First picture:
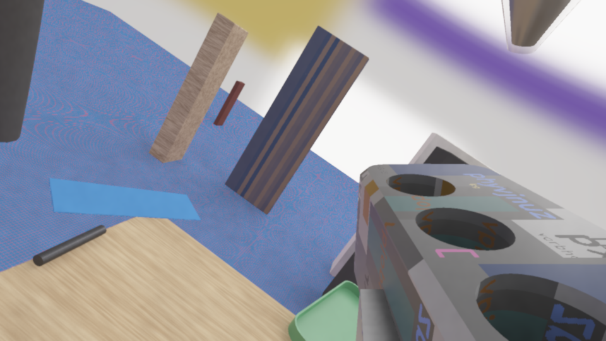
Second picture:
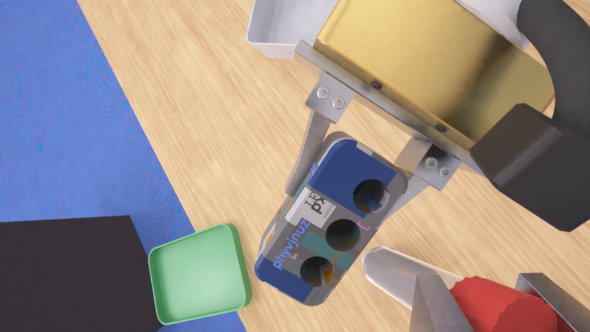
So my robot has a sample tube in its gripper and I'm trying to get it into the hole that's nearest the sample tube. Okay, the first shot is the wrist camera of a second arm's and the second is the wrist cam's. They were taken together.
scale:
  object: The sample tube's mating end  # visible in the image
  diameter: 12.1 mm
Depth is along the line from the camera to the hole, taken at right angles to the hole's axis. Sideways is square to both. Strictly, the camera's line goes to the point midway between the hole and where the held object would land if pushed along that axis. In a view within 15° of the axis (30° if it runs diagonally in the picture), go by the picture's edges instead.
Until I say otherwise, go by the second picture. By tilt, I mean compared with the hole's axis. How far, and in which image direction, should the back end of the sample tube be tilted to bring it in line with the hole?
18.7° to the left
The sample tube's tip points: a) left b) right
a
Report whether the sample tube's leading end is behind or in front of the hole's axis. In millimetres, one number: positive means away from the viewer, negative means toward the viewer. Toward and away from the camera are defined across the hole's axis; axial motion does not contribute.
-3.9
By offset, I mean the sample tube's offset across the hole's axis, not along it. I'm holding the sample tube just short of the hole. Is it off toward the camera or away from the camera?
It's off toward the camera.
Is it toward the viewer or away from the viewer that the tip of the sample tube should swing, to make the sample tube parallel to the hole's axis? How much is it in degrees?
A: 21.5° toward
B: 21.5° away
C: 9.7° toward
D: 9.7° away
C
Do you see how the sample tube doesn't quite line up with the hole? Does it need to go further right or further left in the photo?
It needs to go further left.
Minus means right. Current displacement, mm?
-5.2 mm
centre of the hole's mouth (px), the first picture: (462, 226)
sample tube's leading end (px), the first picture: (520, 50)
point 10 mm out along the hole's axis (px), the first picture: (471, 172)
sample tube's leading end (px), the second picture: (365, 257)
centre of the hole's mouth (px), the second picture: (343, 235)
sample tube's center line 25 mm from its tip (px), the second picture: (407, 279)
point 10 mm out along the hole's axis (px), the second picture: (346, 246)
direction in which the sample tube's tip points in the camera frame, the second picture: [-0.23, 0.05, 0.97]
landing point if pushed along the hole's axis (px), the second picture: (351, 223)
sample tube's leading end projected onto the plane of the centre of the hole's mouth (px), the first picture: (482, 245)
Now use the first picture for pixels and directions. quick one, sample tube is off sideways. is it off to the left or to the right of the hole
to the right
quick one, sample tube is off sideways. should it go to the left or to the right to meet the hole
to the left
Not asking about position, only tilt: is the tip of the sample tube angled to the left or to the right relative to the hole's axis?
left
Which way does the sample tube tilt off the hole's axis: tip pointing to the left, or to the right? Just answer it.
left
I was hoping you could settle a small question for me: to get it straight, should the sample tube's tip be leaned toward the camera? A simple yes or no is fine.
Yes
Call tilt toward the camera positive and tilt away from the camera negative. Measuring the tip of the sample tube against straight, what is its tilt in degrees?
-19.8°
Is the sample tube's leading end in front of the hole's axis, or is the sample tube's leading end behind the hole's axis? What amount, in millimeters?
in front, 5.7 mm
